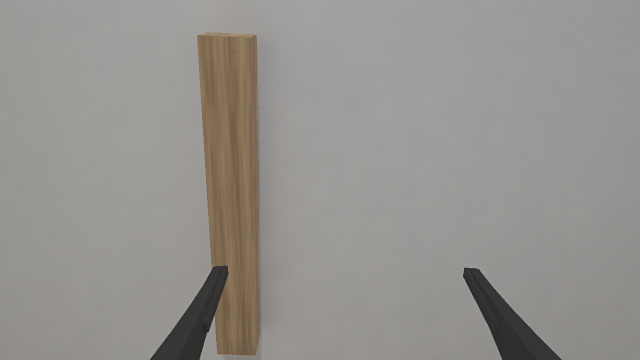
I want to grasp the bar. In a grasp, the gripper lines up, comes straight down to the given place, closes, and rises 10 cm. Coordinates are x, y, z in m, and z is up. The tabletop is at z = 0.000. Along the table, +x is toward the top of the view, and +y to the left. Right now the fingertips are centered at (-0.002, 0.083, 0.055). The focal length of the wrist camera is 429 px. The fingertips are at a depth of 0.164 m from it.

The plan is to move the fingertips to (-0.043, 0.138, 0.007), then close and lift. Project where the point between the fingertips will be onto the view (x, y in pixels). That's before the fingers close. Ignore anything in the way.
(235, 283)

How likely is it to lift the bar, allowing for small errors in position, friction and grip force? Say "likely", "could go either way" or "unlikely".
likely

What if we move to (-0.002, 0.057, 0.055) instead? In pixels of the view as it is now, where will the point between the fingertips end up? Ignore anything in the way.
(414, 270)

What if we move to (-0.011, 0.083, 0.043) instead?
(343, 272)

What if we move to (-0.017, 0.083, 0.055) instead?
(344, 302)

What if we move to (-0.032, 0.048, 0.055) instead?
(431, 334)
